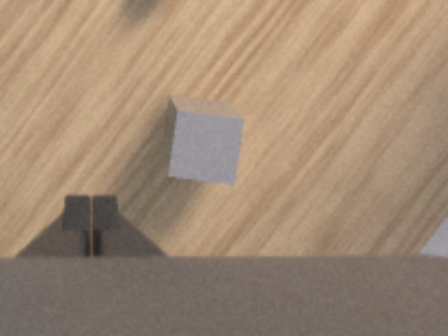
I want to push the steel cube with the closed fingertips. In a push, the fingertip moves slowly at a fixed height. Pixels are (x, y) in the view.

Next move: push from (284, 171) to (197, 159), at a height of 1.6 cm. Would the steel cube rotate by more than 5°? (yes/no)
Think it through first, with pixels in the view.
In the view, it goes mostly left.
The center of mass is at (200, 137).
The push's line passes below the center of mass.
Pushing left, below the center of mass, turns it clockwise.
Answer: yes
